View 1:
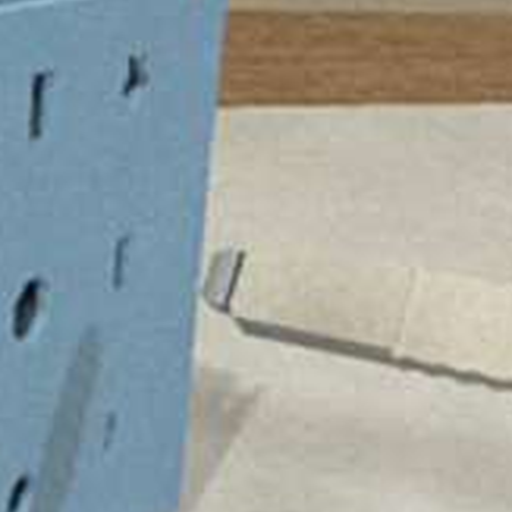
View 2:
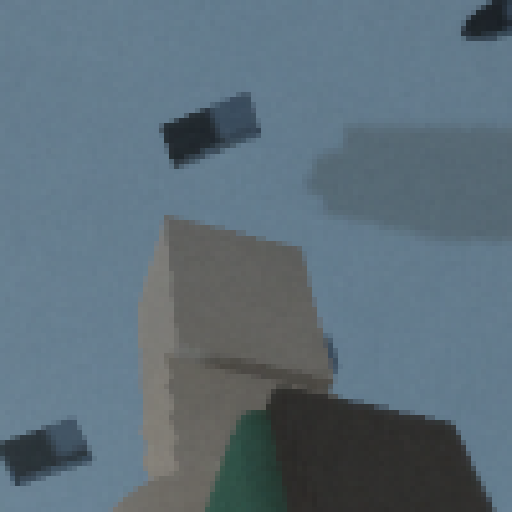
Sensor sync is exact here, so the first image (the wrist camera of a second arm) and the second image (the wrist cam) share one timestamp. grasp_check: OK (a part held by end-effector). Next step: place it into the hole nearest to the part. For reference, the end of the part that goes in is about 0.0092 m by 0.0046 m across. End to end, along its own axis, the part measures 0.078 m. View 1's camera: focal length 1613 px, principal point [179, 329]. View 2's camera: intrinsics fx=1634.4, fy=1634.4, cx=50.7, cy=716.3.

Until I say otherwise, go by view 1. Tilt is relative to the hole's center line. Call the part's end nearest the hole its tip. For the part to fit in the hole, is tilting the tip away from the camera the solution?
Yes
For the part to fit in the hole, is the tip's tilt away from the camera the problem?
No
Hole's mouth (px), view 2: [210, 131]
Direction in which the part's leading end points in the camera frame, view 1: [-0.92, -0.20, 0.34]
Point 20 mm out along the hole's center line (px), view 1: [235, 289]
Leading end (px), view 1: [209, 277]
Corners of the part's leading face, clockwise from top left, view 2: [185, 224], [253, 240], [242, 273], [175, 257]
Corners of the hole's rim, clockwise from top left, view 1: [117, 239], [131, 232], [127, 288], [113, 295]
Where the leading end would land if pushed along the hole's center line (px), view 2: [201, 174]
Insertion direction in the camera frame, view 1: [-0.90, -0.21, 0.38]
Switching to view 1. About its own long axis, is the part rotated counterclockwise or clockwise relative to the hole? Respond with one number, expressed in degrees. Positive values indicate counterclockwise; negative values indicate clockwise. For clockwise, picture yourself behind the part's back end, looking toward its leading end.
-35.3
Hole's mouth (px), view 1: [122, 264]
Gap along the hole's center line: 17 mm
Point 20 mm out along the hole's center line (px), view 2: [226, 217]
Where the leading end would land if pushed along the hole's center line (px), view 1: [112, 256]
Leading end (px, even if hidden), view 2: [214, 249]
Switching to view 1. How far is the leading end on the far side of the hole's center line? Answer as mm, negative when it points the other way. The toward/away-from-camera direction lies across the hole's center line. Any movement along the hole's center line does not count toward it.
-5
